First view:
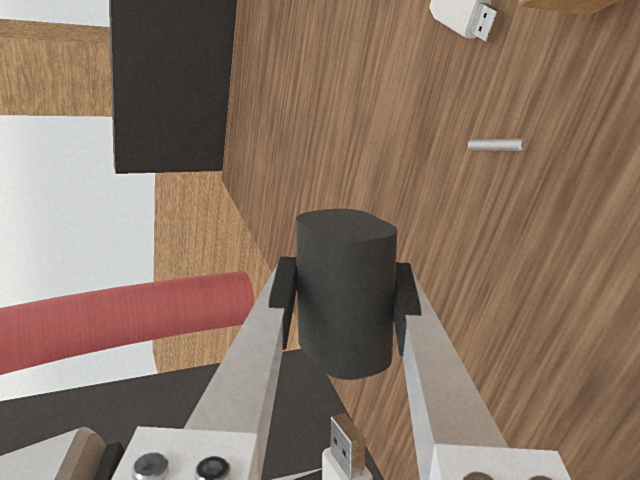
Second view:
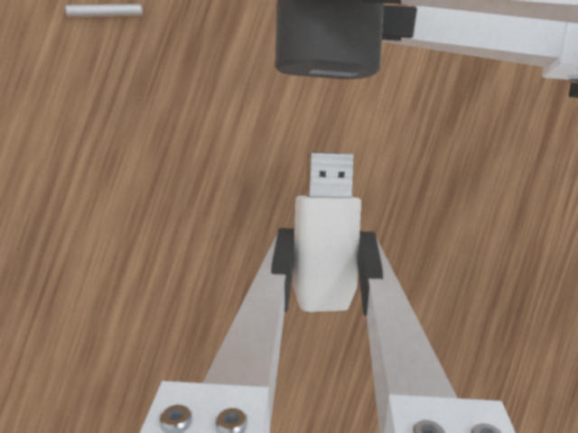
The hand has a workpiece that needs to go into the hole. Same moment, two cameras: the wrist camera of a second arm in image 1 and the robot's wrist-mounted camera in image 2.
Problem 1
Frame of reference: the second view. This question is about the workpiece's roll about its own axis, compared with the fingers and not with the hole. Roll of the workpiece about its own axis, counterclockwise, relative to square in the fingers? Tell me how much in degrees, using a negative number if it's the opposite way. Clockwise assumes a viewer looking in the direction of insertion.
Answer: -17
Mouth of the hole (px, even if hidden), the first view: (348, 356)
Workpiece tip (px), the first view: (347, 426)
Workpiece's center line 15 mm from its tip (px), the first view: (346, 473)
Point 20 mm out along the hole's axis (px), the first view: (347, 422)
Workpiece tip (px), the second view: (330, 153)
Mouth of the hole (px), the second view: (333, 73)
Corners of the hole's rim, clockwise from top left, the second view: (308, 72), (313, 69), (359, 73), (352, 76)
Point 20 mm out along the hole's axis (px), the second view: (330, 148)
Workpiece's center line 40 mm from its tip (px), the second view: (324, 297)
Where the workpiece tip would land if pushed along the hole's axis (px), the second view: (333, 73)
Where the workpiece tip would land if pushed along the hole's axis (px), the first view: (348, 356)
